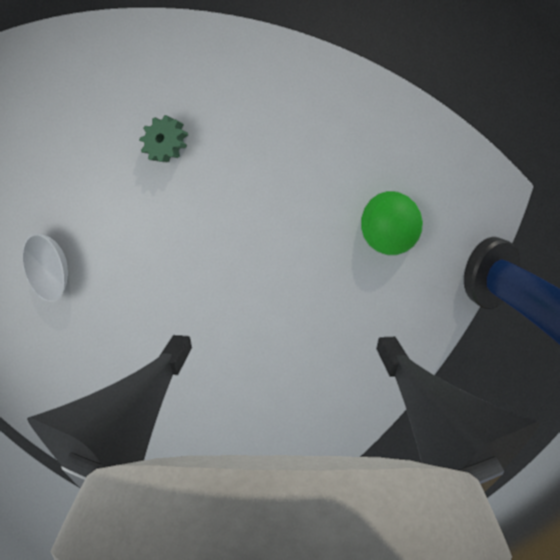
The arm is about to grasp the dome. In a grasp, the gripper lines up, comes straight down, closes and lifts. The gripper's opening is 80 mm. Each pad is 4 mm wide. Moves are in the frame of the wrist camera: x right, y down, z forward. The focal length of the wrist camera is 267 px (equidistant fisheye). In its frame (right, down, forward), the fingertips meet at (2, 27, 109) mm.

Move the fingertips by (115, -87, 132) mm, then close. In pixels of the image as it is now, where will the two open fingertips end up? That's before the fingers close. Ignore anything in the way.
(360, 217) and (432, 222)

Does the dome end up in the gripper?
Yes.

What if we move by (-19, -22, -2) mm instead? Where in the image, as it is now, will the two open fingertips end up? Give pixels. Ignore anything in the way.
(148, 290) and (335, 292)

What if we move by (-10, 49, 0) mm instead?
(180, 435) and (346, 441)

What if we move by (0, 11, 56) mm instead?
(220, 338) and (345, 339)

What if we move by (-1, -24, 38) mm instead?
(210, 285) and (353, 286)

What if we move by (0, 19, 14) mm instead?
(202, 372) and (364, 374)

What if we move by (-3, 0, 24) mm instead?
(200, 331) and (355, 333)

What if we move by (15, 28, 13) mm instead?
(233, 390) and (391, 387)

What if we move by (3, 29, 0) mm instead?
(203, 403) and (378, 403)
